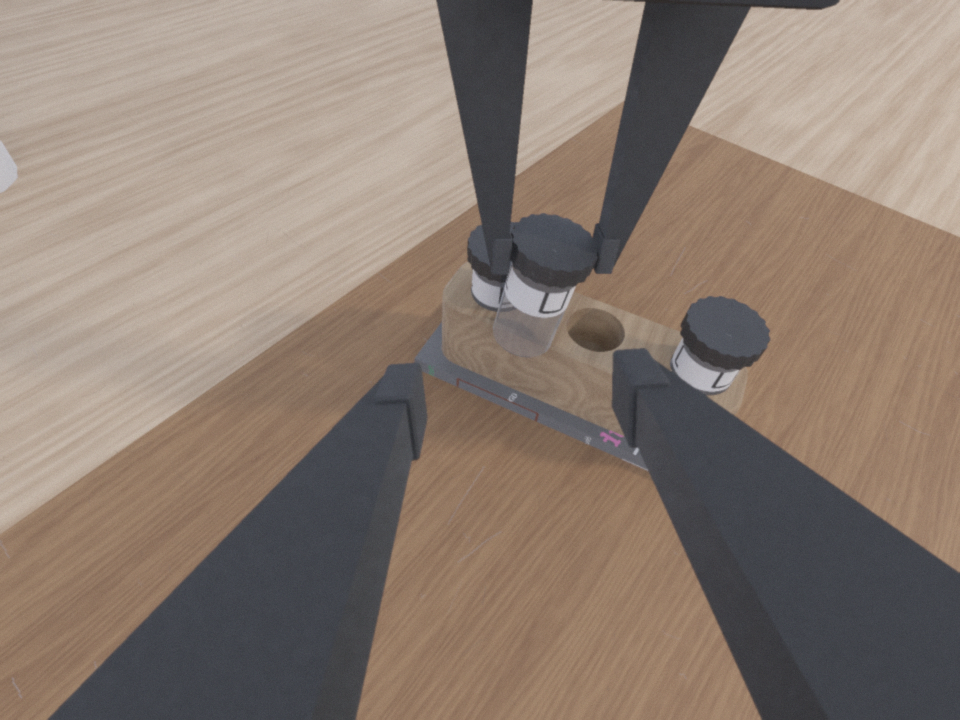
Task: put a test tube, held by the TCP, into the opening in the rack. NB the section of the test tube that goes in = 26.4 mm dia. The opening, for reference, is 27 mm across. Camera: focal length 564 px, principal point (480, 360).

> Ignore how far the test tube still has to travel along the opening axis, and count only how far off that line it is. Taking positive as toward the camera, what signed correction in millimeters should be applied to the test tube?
-19 mm
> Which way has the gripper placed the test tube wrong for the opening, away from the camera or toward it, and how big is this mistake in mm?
Toward the camera, 19 mm.
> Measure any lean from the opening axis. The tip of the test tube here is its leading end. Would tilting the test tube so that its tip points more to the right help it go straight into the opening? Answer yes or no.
yes
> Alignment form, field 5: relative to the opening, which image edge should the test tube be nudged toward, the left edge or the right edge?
Right edge
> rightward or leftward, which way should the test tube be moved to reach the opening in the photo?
rightward
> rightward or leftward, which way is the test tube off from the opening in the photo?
leftward
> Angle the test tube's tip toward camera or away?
away
